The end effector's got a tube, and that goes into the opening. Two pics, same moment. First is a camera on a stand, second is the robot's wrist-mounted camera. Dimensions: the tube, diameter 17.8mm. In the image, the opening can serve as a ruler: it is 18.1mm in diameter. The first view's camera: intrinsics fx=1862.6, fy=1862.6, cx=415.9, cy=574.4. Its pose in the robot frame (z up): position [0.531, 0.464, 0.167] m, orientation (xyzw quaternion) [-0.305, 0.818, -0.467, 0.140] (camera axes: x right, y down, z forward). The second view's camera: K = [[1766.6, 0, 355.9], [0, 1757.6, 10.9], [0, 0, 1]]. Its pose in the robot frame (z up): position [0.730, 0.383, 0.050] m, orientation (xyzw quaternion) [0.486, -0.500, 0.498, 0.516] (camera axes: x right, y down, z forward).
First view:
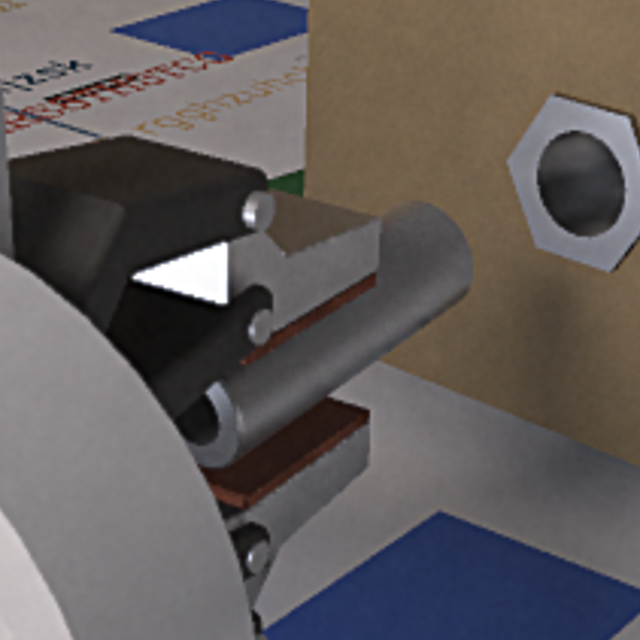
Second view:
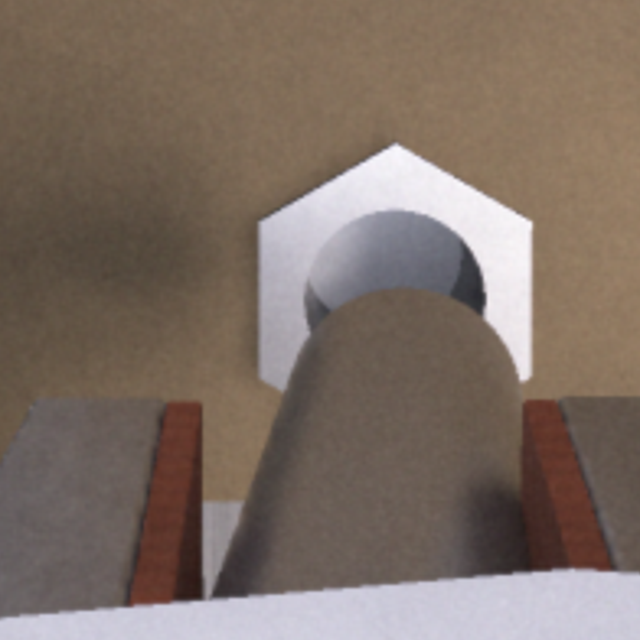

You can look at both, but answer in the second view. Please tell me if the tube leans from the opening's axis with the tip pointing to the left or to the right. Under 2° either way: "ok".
right
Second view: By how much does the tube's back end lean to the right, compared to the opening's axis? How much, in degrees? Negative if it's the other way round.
-6
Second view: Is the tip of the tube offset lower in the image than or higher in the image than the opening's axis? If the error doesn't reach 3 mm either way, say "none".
none
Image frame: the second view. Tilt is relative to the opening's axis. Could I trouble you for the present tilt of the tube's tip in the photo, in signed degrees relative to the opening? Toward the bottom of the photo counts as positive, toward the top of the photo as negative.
-5°
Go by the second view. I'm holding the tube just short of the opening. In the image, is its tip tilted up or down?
Up
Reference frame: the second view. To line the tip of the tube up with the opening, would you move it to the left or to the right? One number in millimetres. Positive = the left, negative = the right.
-1.3
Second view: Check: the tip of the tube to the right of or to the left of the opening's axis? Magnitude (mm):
1.3 mm left
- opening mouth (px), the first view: [580, 184]
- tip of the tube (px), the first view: [425, 255]
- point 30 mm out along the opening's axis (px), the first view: [472, 229]
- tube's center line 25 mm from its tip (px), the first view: [328, 320]
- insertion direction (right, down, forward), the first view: [0.63, -0.38, 0.68]
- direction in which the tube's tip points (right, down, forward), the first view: [0.57, -0.49, 0.66]
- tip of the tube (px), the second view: [405, 401]
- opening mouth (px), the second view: [395, 300]
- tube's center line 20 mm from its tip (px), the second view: [390, 502]
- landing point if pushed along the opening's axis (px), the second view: [382, 296]
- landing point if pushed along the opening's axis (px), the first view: [578, 191]
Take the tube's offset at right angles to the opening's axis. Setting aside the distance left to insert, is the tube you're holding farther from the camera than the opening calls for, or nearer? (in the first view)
Farther
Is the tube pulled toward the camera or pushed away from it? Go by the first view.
pushed
